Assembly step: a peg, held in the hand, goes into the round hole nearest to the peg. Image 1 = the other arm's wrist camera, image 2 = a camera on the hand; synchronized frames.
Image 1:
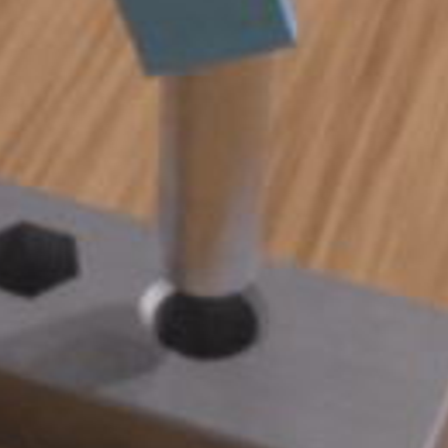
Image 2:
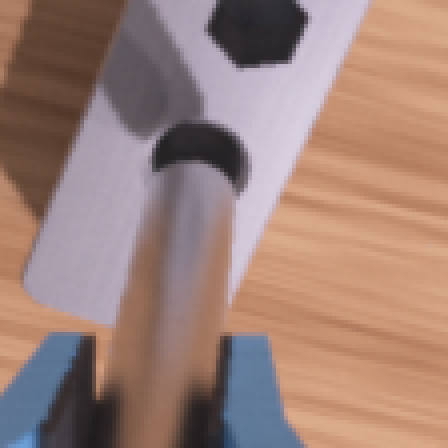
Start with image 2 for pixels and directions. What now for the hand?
It's lined up and straight, so push it straight in.
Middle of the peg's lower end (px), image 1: [207, 264]
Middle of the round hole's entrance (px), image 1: [205, 313]
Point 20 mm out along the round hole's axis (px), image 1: [210, 207]
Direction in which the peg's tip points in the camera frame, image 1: [-0.05, 0.79, 0.61]
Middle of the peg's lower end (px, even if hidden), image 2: [190, 198]
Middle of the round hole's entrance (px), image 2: [195, 167]
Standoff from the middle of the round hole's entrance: 9.5 mm
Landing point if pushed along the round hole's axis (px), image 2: [195, 167]
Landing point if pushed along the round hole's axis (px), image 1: [205, 313]
